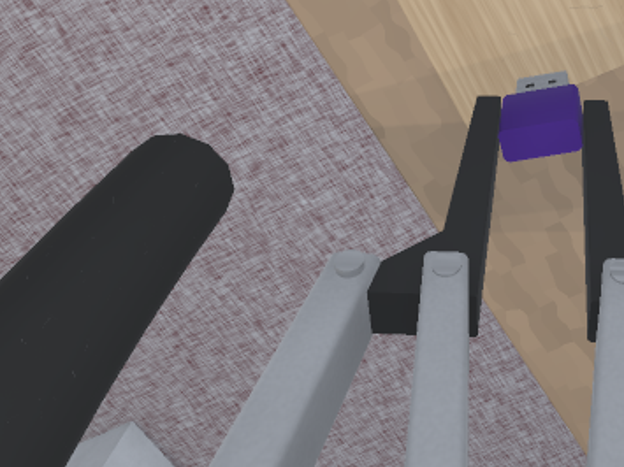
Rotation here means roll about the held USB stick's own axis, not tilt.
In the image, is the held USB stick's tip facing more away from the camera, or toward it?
away
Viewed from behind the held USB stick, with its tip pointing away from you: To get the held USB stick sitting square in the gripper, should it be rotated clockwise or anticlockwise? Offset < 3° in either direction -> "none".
clockwise
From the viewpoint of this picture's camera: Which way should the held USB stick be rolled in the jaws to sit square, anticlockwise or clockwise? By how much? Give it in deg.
clockwise, 13°
